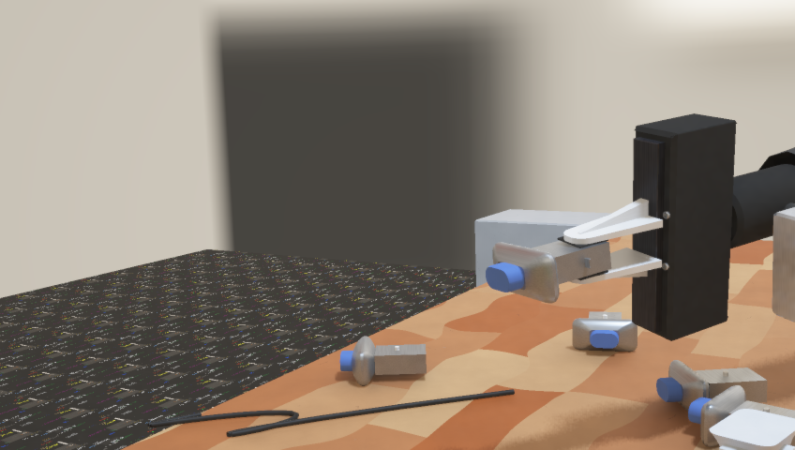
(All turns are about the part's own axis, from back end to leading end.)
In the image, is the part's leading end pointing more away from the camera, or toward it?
toward

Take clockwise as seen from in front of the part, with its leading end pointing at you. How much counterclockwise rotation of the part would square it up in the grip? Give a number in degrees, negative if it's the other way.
-7

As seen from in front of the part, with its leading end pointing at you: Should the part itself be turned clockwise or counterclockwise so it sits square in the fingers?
clockwise
